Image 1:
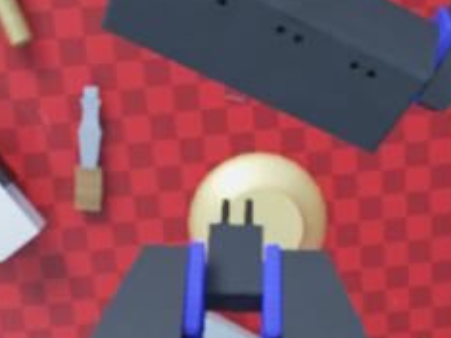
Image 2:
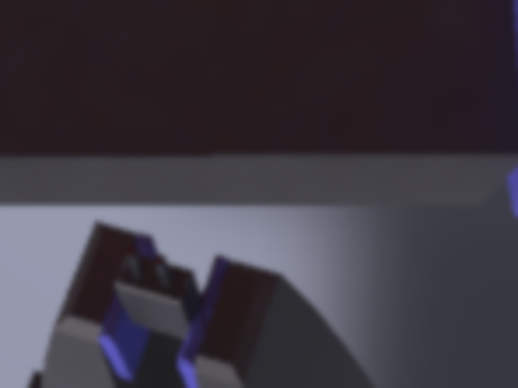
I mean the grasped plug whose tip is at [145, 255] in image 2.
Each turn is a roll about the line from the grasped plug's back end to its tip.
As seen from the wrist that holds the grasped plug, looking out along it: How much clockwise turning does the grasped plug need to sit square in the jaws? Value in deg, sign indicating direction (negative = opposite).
0
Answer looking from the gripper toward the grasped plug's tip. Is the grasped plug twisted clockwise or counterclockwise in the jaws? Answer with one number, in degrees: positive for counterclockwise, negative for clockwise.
0
